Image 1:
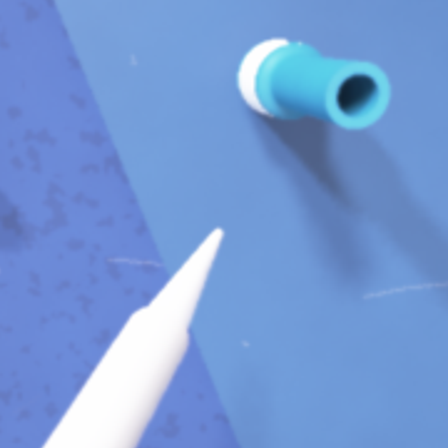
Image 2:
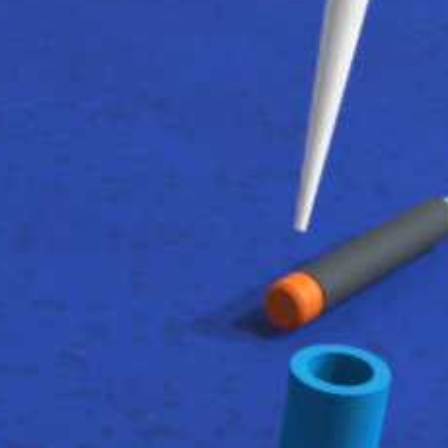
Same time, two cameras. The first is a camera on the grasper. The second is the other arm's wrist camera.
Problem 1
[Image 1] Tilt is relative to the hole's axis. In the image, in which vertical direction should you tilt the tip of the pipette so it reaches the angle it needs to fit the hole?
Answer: Down
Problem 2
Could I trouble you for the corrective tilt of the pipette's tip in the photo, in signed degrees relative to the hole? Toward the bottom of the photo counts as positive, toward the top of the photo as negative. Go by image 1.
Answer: +8°
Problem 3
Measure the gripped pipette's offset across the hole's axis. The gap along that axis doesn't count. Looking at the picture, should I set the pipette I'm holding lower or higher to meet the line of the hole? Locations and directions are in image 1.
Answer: higher
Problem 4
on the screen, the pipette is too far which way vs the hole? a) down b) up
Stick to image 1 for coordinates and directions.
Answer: a
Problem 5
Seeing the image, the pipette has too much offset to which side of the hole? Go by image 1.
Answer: The left
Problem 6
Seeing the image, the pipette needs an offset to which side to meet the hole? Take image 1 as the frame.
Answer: The right
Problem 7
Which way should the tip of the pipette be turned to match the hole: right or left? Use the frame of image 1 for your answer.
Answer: Left
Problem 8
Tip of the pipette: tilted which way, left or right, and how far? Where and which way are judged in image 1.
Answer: 19° to the right
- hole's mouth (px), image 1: (357,95)
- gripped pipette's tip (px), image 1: (218,234)
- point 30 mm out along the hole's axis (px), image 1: (413,107)
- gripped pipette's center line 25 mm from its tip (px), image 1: (190,281)
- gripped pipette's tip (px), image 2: (299,229)
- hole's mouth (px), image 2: (340,369)
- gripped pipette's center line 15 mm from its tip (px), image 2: (323,115)
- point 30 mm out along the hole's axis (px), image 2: (381,115)
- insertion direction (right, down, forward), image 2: [-0.08, 0.83, 0.56]
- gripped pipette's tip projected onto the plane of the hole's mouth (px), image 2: (298,240)
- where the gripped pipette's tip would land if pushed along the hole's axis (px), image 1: (217,232)
